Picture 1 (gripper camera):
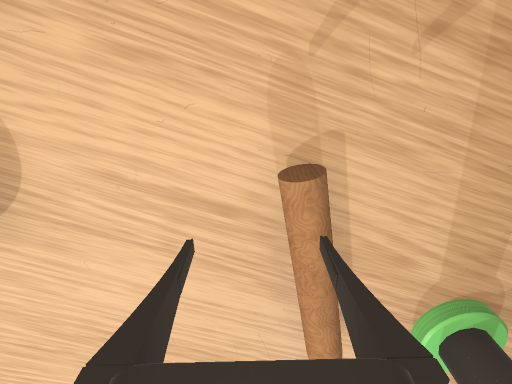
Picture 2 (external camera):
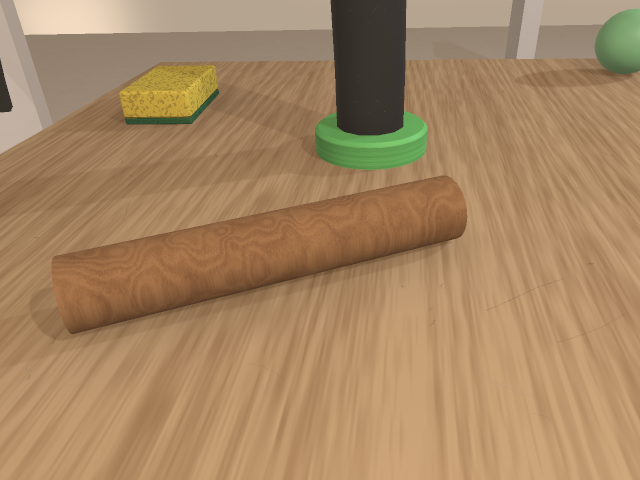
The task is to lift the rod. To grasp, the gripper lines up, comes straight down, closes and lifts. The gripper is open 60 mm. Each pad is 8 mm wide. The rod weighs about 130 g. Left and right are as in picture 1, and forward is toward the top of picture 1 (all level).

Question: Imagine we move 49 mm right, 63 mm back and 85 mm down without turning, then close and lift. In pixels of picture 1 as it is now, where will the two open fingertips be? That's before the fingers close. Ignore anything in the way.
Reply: [278, 248] and [348, 246]

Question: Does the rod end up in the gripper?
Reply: Yes.

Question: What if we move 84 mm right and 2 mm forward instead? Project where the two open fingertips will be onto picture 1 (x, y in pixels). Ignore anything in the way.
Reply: [370, 240] and [496, 237]

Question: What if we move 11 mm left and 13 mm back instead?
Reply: [174, 267] and [295, 264]

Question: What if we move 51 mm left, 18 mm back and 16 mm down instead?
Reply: [110, 255] and [218, 253]
